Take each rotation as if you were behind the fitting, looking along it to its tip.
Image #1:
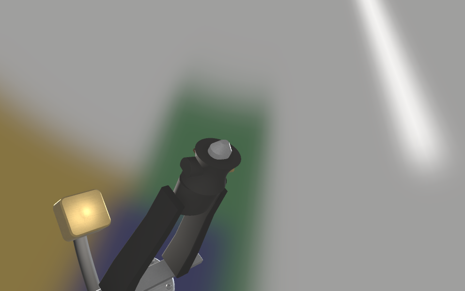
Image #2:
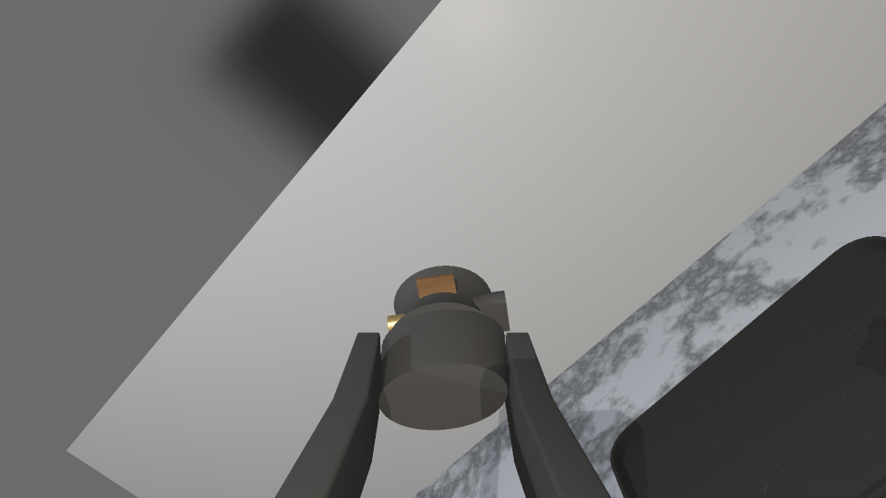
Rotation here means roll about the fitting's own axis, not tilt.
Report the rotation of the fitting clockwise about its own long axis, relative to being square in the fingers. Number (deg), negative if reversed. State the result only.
-9
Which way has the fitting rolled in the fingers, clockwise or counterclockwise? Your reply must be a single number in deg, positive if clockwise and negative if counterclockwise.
-9
